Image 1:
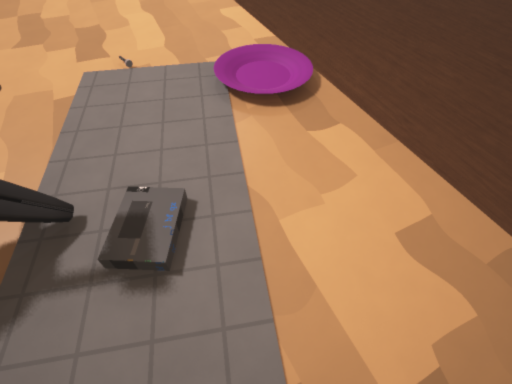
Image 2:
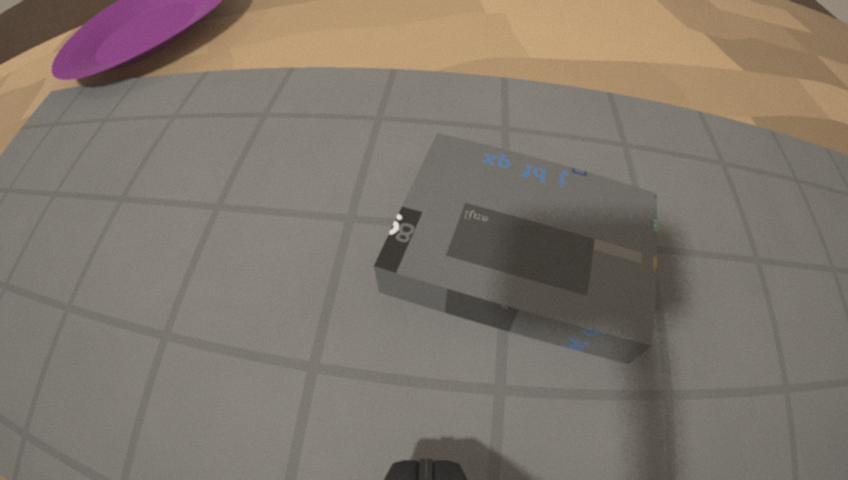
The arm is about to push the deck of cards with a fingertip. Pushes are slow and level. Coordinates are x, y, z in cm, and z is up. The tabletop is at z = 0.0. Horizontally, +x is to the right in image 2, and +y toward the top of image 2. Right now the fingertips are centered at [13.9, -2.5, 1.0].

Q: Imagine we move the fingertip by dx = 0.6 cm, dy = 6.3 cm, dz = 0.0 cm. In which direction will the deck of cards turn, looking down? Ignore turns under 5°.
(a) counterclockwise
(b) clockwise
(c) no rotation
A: b

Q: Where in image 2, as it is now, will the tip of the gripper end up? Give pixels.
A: [445, 252]

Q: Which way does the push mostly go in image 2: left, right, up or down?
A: up

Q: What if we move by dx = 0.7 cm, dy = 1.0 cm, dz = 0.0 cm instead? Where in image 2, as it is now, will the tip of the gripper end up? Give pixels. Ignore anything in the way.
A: [455, 431]

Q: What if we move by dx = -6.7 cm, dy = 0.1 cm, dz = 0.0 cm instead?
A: [181, 443]

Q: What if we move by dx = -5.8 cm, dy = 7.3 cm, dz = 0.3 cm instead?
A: [250, 221]

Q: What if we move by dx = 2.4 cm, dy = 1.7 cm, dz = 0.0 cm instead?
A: [516, 403]
